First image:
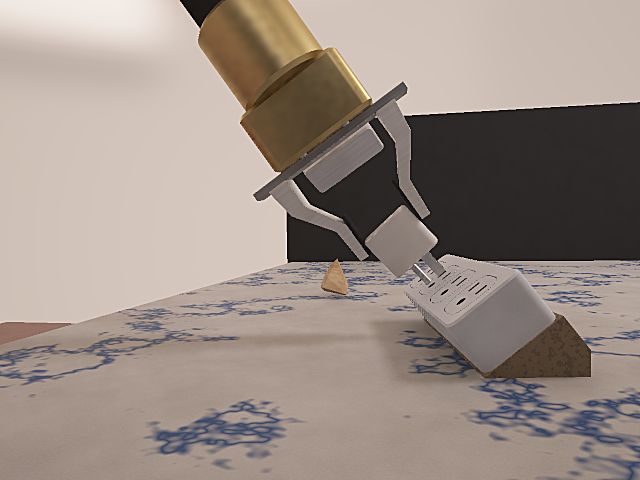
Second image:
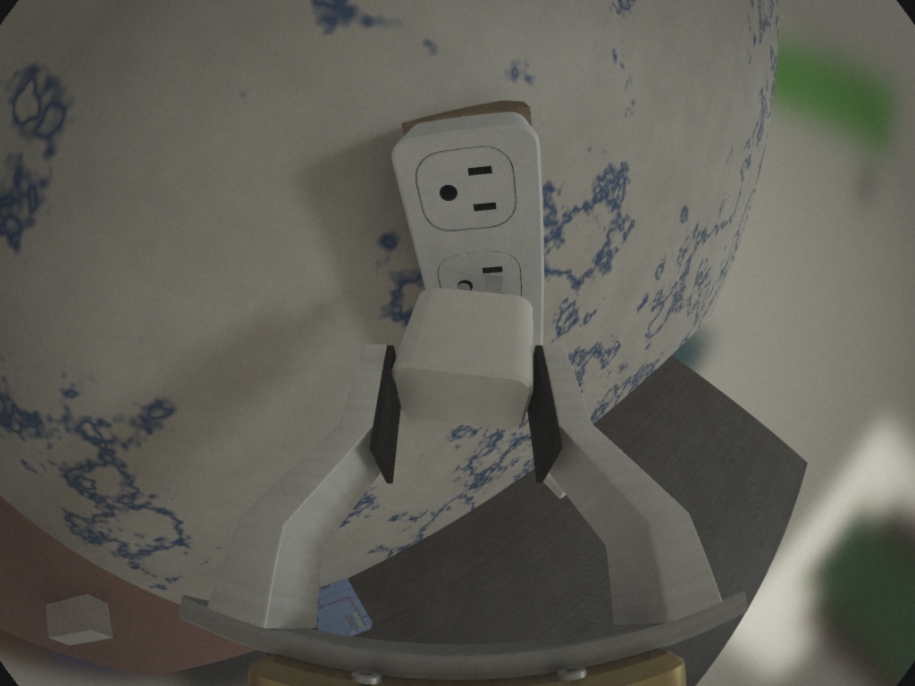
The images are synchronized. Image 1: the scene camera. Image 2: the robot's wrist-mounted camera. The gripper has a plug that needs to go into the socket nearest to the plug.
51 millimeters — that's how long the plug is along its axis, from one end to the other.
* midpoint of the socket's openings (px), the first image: [438, 279]
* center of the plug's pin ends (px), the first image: [435, 277]
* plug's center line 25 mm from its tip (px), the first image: [410, 250]
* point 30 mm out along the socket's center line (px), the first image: [410, 245]
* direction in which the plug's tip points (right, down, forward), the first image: [0.69, 0.72, -0.01]
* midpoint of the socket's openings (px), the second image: [480, 284]
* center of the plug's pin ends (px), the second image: [479, 288]
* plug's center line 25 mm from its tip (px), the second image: [471, 335]
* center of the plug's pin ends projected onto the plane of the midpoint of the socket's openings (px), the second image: [479, 284]
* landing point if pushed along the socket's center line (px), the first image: [438, 280]
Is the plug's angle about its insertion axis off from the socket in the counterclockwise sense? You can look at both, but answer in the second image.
No.
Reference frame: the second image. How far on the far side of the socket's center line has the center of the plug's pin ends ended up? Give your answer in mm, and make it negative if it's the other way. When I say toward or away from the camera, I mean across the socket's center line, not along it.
0.0
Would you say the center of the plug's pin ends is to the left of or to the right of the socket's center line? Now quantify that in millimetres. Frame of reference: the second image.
0.3 mm left
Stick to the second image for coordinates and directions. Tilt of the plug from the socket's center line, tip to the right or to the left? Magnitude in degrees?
5.1 degrees right
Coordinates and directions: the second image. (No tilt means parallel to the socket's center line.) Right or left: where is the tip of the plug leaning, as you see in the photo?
right
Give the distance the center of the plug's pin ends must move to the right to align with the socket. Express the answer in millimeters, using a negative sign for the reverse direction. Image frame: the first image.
0.3
